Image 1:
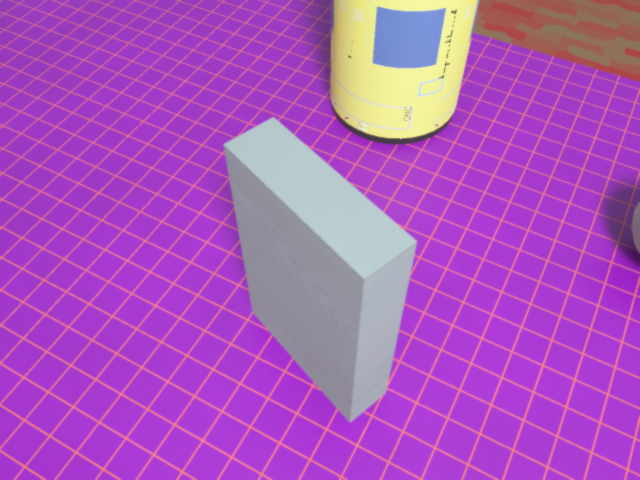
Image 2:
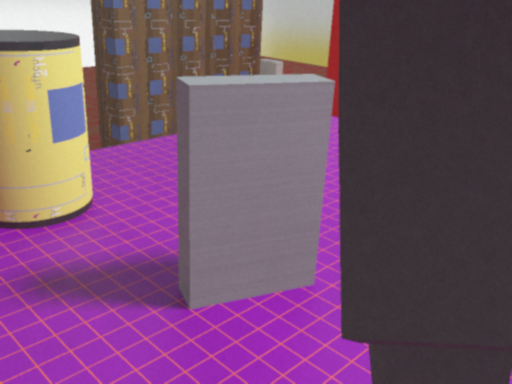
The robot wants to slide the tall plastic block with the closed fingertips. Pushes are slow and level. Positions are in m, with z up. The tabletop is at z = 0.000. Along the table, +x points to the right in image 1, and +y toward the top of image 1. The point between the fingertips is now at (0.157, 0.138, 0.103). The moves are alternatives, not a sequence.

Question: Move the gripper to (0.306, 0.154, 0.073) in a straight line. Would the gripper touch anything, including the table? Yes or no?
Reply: No

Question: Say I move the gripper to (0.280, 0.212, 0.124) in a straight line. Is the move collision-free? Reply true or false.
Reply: true
